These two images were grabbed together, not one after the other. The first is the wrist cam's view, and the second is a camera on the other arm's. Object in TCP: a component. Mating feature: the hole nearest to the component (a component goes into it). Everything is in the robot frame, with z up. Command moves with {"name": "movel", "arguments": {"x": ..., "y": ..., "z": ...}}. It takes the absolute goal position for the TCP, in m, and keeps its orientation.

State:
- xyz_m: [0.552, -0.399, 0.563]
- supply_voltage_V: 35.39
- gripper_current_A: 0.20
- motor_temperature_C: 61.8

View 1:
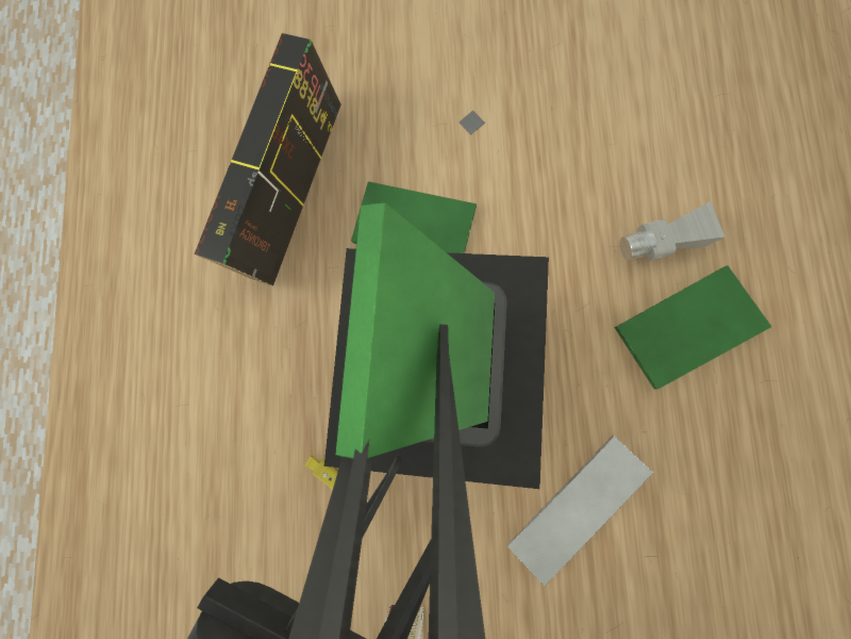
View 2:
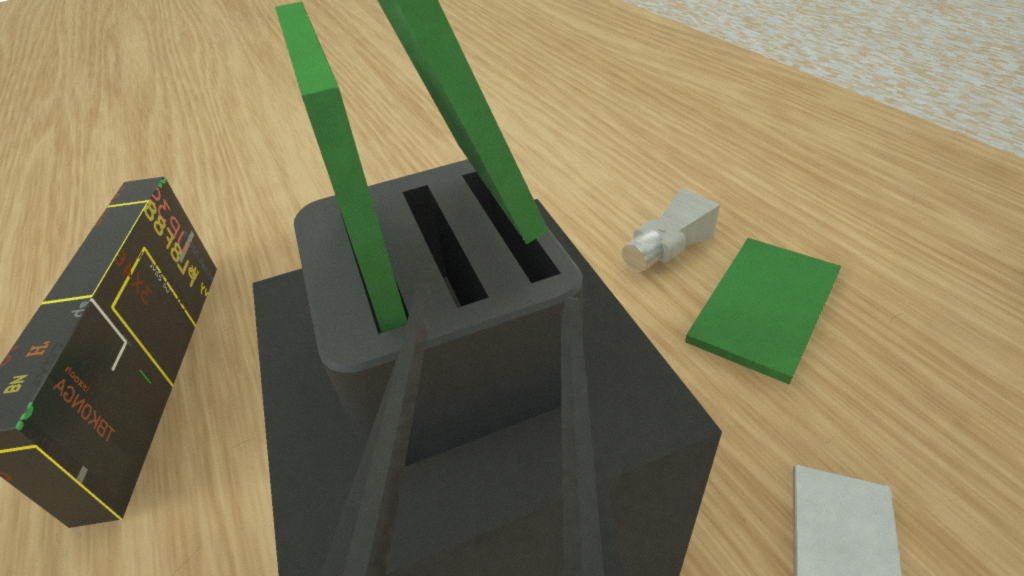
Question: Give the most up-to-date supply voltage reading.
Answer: 35.39 V

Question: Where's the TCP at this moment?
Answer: [0.552, -0.399, 0.563]
